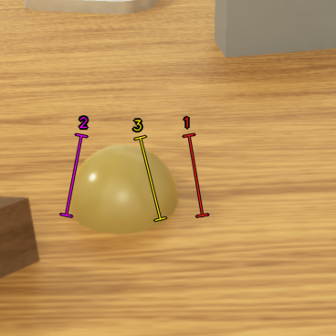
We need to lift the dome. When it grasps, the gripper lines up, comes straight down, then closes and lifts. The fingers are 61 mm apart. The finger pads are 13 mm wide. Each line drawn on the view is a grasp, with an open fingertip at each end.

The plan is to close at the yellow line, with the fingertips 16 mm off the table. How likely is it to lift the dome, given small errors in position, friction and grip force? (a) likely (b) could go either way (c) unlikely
c
